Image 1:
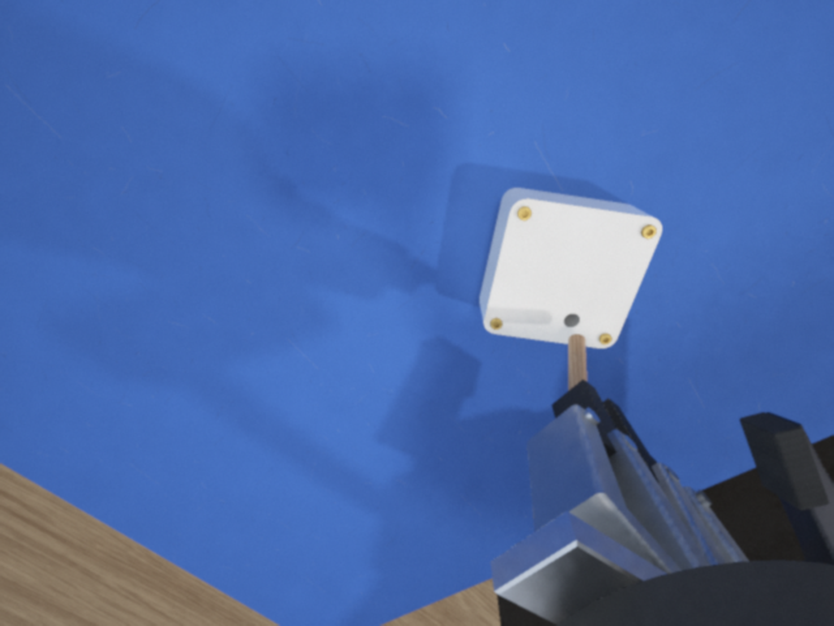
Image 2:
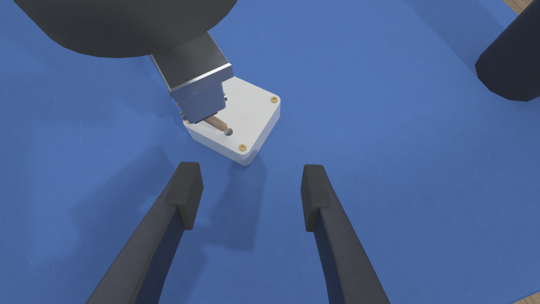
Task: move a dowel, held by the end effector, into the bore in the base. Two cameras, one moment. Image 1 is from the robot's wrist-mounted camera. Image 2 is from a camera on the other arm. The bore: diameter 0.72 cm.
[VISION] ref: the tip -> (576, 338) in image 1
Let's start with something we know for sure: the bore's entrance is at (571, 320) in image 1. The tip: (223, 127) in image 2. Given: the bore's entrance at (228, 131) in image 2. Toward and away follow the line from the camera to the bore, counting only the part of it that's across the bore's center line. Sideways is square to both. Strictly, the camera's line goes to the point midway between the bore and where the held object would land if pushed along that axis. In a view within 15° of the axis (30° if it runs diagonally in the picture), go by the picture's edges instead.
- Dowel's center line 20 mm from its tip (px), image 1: (577, 376)
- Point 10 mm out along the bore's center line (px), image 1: (578, 331)
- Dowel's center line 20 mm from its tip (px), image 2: (209, 118)
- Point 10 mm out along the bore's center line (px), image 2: (226, 125)
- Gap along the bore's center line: 11.4 mm
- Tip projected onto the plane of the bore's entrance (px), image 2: (226, 134)
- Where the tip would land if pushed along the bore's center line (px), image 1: (569, 325)

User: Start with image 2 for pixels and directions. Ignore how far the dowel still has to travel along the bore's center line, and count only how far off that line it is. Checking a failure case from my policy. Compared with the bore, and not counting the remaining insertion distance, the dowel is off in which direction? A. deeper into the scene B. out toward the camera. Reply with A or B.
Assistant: B

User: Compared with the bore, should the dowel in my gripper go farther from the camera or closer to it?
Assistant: It should go farther from the camera.

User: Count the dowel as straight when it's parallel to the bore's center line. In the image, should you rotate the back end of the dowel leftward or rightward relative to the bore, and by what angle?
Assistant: Rightward, 20.8°

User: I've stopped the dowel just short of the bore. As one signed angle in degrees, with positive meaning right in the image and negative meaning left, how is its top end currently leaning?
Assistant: -20.8°

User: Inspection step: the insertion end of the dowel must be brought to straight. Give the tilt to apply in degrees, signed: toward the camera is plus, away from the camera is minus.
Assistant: 4.2°

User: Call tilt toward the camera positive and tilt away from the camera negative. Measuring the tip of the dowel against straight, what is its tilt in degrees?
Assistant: -4.2°

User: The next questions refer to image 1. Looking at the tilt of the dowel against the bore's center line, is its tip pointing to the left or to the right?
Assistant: Right

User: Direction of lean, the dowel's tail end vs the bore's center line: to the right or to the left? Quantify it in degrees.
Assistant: Left, 20.2°
